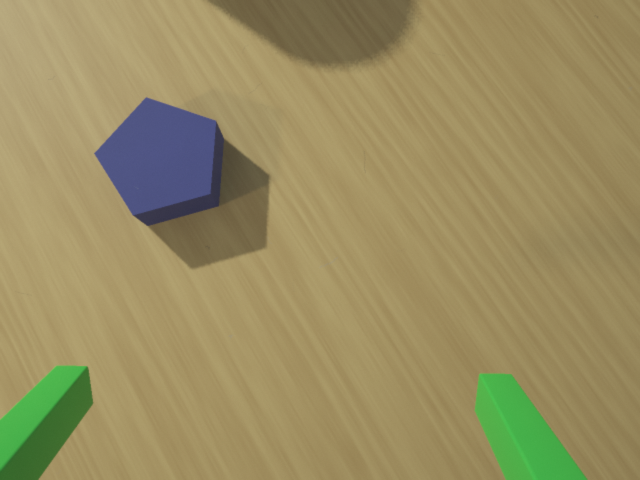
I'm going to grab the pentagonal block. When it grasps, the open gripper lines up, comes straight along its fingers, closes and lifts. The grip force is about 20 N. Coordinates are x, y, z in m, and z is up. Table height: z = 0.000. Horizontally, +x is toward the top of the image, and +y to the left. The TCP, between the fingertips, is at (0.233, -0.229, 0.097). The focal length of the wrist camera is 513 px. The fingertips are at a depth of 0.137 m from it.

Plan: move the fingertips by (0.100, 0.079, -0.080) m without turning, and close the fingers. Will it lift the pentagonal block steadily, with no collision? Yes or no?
Yes
